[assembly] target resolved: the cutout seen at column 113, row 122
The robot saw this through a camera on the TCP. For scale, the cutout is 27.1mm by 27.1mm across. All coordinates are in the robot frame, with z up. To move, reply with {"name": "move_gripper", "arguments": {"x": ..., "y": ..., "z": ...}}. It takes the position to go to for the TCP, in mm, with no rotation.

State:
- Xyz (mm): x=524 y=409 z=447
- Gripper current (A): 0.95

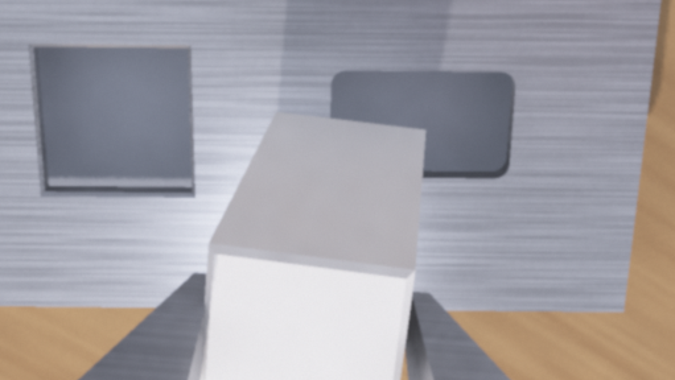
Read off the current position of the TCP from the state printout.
x=524 y=409 z=447
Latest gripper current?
0.95 A
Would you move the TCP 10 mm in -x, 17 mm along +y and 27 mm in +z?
{"name": "move_gripper", "arguments": {"x": 514, "y": 426, "z": 474}}
